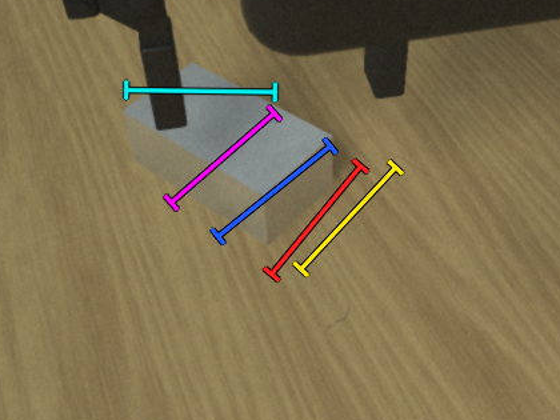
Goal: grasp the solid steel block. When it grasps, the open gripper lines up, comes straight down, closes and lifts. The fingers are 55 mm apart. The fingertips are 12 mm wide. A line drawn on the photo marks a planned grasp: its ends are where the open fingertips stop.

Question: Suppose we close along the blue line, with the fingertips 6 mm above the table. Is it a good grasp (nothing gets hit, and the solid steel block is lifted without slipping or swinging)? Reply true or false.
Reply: true
